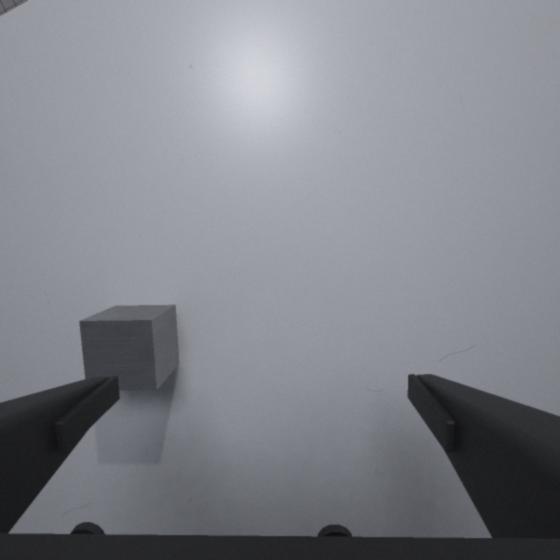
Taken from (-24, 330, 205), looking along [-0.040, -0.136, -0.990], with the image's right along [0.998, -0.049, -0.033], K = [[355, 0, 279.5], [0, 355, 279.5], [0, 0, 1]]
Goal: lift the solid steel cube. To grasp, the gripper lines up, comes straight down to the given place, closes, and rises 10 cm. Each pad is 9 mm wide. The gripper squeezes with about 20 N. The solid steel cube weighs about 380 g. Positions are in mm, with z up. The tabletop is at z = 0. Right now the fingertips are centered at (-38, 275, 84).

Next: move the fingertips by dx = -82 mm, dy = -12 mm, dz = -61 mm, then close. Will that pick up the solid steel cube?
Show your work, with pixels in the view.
Open fingertips: (29, 364) and (217, 363)
Their height above the table: 23 mm
Way in: clear.
The fingers overlap it by 14 mm from their tips.
Width at the pads: 36 mm
Once gripped, the pads press on it head-on.
Weight: about 380 g
Center of mass: (134, 344), 10 mm horizontally from the middle of where it's gripped
The pads can hold that.
Answer: Yes
